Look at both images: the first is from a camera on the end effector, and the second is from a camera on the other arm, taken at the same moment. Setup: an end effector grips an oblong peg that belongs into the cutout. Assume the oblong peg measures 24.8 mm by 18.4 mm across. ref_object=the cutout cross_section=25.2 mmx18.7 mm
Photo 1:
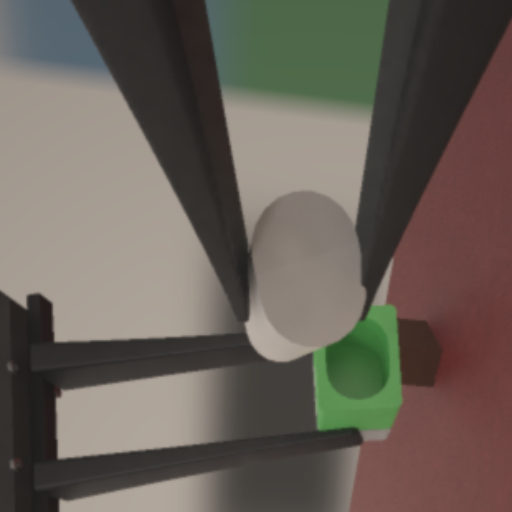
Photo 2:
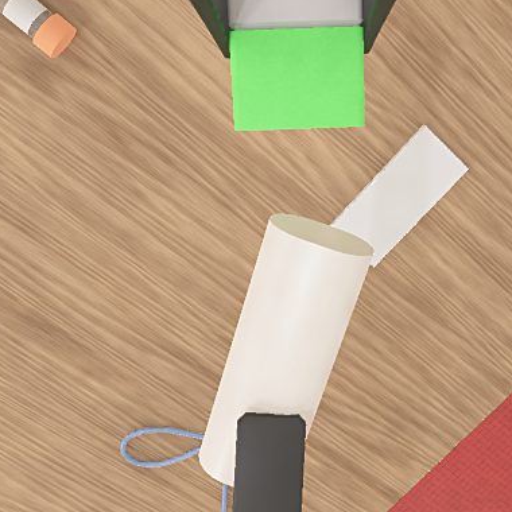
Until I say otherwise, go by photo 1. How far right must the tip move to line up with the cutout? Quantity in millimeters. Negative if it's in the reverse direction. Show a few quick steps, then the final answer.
Tip at [278, 312], cutout at [357, 357]
Gap along the axis ≈ 23.3 mm
Pushed straight in, it lands at [282, 347]
Its miss has a component of 75.6 px left
Scale that way ≈ 3.42 px/mm
Offset = 75.6 / 3.42 = 22.1 mm
So: +22.1
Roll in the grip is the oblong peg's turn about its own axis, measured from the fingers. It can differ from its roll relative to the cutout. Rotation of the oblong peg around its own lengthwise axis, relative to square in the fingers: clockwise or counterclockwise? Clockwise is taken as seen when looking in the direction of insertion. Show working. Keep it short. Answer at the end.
Across its tip, its midline runs from [268, 261] to [288, 360]
Square in the fingers, that would run from [277, 260] to [279, 361]
So it's rolled about 11° counterclockwise
So: Counterclockwise
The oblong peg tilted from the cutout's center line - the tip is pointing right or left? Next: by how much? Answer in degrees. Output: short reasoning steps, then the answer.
Tip at [278, 312]
50 mm back along its center line: [299, 283]
If it were straight, that would be at [267, 193]
The difference has a component of 35.4 px right
At about 5.28 px/mm, that's 35.4 / 5.28 = 6.7 mm
Its tail end leans asin(6.7 / 50) = 8° that way, so its tip points left
So: Left, 8 degrees
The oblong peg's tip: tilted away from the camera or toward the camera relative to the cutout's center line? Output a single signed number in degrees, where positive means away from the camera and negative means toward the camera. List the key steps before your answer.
If it were straight, the oblong peg would be seen about 25° from end-on
It's seen about 7° from end-on
Its tail end leans 25 - 7 = 18° toward the camera, so its tip points away from the camera
So: +18
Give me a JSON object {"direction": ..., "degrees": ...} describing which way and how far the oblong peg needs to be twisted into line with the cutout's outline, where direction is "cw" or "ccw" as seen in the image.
{"direction": "cw", "degrees": 10}
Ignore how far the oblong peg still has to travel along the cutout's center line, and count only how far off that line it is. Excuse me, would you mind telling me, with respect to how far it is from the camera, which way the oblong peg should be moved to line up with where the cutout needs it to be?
Nearer the camera
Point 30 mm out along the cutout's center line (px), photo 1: [365, 311]
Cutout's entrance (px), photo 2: [299, 128]
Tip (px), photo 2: [321, 233]
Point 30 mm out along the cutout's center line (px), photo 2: [304, 243]
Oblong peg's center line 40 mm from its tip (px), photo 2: [272, 382]
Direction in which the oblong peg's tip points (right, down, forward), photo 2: [0.30, -0.91, -0.29]
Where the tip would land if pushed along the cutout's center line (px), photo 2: [318, 128]
